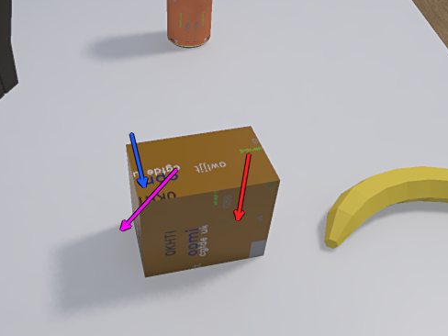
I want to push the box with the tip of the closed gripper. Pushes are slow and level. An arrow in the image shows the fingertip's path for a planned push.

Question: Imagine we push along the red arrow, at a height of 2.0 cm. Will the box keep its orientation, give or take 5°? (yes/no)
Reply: no
